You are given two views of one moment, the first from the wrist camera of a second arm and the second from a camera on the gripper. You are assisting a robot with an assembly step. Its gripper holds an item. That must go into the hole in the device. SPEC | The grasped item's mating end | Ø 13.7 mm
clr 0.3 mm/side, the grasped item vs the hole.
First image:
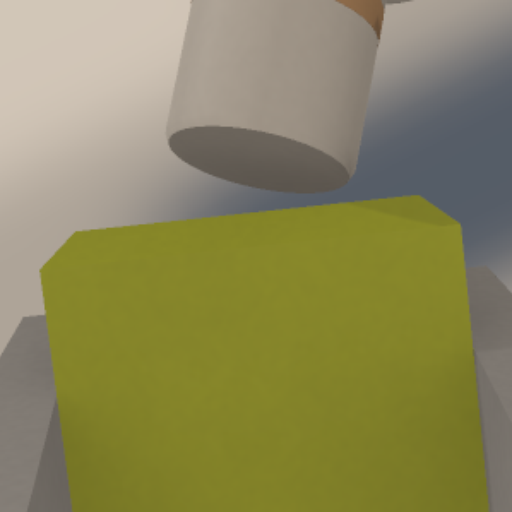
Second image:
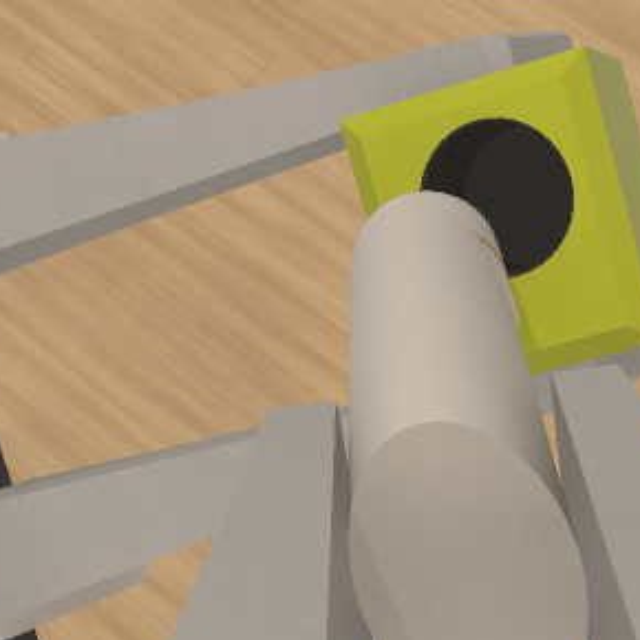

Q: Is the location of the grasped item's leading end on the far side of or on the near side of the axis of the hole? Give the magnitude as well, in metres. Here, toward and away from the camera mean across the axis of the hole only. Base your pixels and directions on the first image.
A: 0.0072 m to the near side
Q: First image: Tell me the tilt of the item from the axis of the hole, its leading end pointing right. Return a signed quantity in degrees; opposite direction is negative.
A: -17
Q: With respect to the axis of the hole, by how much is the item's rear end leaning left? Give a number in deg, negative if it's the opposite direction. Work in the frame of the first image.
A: -17
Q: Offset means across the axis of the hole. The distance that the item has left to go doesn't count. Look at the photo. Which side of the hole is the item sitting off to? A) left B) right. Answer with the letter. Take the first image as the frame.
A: B
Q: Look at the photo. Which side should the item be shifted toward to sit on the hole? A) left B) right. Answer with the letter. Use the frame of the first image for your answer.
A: A
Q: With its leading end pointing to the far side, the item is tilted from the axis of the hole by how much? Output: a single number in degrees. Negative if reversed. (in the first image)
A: -14
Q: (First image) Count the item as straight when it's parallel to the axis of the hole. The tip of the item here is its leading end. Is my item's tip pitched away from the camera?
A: No.
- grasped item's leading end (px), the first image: (259, 161)
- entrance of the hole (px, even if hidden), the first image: (212, 222)
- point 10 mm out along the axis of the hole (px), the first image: (196, 90)
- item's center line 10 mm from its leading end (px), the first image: (284, 30)
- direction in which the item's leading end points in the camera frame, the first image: [-0.17, 0.98, -0.14]
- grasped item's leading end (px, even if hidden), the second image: (426, 262)
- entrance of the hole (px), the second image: (496, 199)
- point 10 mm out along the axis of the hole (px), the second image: (469, 201)
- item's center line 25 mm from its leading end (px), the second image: (438, 349)
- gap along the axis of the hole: 0.0037 m
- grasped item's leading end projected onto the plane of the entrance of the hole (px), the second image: (437, 260)
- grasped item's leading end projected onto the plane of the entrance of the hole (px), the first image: (265, 213)
